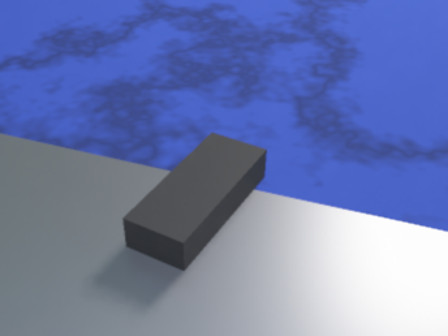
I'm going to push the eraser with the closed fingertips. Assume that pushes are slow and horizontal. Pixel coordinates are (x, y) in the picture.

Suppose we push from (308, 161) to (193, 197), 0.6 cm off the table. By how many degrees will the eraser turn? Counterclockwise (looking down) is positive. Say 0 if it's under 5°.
32
